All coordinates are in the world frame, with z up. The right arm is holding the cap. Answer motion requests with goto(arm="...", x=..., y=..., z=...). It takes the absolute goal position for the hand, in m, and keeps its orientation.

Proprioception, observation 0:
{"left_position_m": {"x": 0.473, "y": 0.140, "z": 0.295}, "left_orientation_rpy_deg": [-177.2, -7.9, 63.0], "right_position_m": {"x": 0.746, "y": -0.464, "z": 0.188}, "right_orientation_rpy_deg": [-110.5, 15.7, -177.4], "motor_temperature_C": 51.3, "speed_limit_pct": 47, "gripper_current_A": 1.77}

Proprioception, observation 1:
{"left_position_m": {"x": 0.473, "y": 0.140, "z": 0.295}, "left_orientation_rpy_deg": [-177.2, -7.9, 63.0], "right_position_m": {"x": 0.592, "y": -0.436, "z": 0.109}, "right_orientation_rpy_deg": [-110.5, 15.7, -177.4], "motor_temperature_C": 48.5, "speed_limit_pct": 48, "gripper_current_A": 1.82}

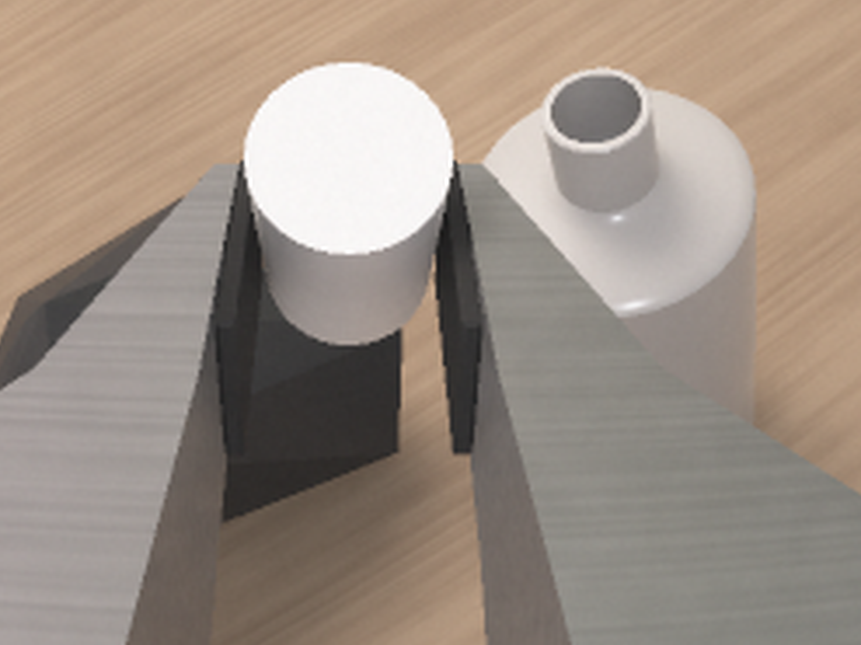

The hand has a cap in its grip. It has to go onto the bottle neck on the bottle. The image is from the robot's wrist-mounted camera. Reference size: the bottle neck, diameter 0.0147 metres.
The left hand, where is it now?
{"x": 0.473, "y": 0.140, "z": 0.295}
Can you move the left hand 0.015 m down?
goto(arm="left", x=0.473, y=0.140, z=0.280)
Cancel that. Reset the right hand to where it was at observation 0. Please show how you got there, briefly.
Now at {"x": 0.592, "y": -0.436, "z": 0.109}
Move by {"x": 0.154, "y": -0.028, "z": 0.079}
x: 0.592 + 0.154 = 0.746
y: -0.436 - 0.028 = -0.464
z: 0.109 + 0.079 = 0.188
So: goto(arm="right", x=0.746, y=-0.464, z=0.188)
